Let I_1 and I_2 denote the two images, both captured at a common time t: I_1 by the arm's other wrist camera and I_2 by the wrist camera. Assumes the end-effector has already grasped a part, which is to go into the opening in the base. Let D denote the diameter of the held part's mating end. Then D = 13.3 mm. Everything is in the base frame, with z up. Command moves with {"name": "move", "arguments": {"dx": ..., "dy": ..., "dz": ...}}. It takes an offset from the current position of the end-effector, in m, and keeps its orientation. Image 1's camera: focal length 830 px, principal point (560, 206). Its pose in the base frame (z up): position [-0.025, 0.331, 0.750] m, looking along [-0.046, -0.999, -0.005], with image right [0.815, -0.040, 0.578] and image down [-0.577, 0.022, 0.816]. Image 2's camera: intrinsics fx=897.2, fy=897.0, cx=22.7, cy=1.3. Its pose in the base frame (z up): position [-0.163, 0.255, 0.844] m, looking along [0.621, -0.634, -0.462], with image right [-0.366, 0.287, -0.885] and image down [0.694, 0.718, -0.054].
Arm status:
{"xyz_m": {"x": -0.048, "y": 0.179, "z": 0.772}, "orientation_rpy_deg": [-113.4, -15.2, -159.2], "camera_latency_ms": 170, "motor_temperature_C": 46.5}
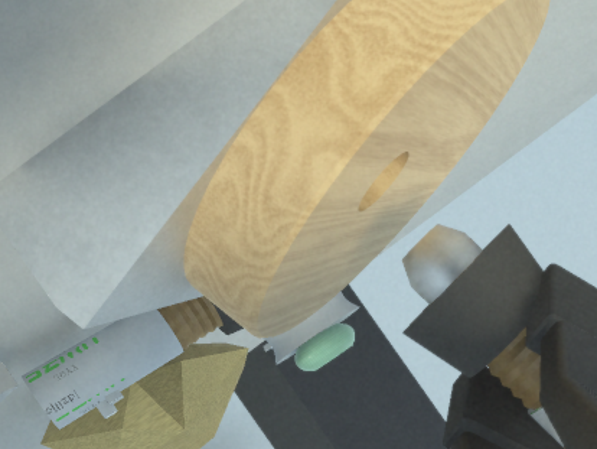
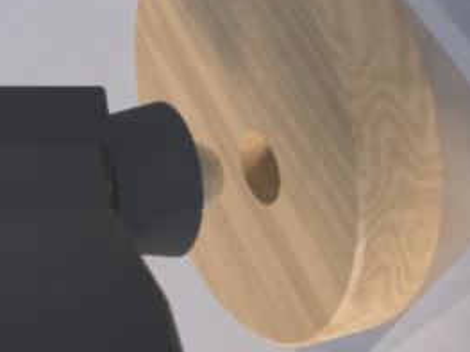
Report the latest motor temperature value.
46.5 C
